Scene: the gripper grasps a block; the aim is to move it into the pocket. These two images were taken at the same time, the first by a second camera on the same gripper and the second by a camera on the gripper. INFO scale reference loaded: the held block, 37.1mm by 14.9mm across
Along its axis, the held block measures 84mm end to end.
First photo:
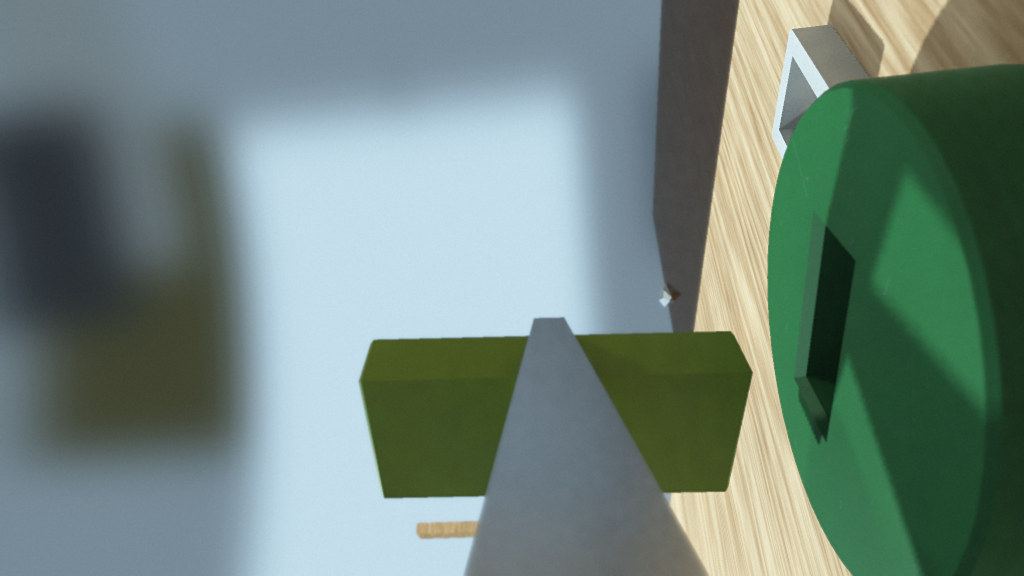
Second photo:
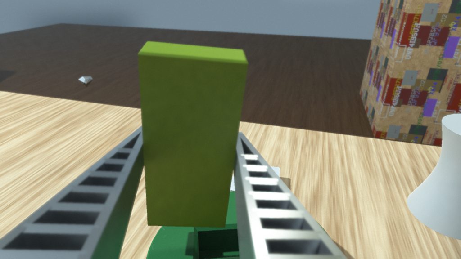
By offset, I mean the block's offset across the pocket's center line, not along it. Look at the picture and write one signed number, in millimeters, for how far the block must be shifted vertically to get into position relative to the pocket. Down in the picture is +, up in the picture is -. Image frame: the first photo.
-18 mm
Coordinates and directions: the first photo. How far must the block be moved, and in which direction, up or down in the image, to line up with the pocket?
18 mm up
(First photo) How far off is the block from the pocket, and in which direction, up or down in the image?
18 mm down
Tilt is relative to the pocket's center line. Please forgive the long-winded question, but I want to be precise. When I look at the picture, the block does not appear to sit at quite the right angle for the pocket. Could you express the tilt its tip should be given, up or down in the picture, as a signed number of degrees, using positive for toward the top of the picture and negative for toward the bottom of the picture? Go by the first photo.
+2°
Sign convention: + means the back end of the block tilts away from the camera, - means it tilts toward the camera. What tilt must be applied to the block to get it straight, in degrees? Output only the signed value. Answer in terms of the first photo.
+6
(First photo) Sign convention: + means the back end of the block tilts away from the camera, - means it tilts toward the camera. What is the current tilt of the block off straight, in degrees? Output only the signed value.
-6
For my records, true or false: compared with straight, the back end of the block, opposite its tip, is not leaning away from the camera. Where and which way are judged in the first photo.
True
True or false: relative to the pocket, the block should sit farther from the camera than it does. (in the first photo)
False
